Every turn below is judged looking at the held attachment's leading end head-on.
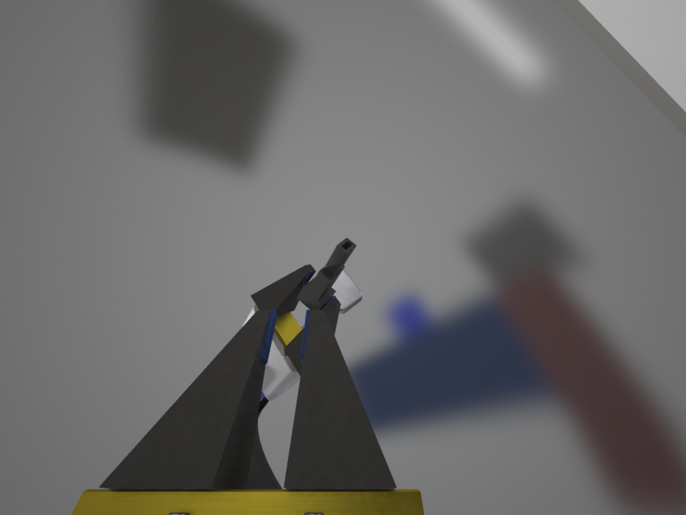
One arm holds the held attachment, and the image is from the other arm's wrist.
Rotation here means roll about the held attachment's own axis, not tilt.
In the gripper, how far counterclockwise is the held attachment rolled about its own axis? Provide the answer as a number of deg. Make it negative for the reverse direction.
16
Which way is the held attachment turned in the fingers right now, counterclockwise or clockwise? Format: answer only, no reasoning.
Counterclockwise
